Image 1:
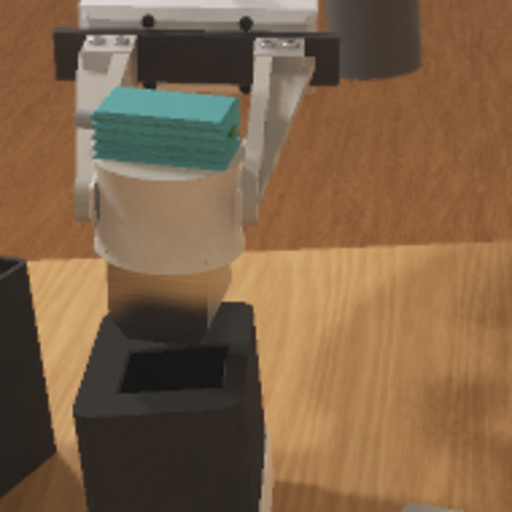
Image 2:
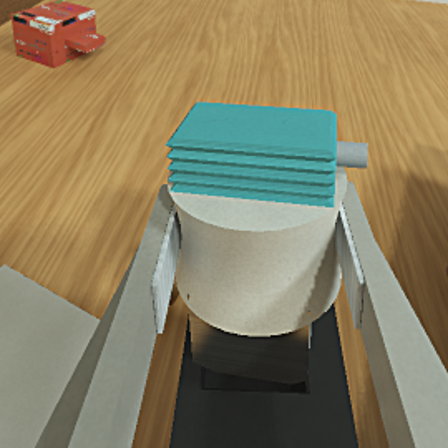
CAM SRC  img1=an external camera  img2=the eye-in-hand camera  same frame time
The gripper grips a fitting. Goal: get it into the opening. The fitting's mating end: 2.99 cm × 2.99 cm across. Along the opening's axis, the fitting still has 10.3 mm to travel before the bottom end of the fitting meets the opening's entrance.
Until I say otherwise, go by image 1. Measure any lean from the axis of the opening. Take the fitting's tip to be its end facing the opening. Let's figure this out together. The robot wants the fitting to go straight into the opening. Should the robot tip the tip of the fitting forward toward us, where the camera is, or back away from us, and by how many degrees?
Forward toward us, 7 degrees.
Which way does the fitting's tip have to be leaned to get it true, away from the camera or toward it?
Toward
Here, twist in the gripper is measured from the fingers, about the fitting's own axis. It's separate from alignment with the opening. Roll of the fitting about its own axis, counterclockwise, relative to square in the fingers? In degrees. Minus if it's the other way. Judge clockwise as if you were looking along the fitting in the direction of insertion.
-10
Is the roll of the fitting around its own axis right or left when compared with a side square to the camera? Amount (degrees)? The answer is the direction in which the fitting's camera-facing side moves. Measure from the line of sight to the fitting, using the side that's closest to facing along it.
Left, 16°
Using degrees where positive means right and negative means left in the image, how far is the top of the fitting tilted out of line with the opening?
5°
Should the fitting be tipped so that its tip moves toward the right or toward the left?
Its tip should move toward the right.
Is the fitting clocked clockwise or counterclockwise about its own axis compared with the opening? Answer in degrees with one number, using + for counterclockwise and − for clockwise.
-10
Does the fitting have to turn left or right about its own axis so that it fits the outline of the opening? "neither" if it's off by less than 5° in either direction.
Right
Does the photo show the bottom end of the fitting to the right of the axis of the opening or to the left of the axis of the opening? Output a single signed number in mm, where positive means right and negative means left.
0.8
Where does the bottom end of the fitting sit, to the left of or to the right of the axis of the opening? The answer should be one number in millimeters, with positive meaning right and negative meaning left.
0.8
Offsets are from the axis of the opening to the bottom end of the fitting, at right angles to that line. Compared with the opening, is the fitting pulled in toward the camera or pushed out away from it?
Pushed out
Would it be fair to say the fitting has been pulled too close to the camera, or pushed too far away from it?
pushed
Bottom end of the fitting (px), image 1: [171, 325]
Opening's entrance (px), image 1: [174, 367]
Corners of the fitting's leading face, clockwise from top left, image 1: [147, 305], [214, 313], [197, 346], [128, 338]
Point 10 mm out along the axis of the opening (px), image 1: [170, 337]
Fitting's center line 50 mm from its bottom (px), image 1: [168, 174]
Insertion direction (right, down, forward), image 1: [0.09, 0.91, 0.41]
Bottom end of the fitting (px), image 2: [259, 341]
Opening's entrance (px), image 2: [255, 335]
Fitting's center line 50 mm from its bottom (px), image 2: [257, 197]
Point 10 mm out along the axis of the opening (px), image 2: [257, 315]
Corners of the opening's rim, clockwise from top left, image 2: [212, 290], [297, 294], [306, 390], [202, 386]
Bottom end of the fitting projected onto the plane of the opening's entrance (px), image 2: [256, 363]
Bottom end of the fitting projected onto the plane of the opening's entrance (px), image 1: [175, 356]
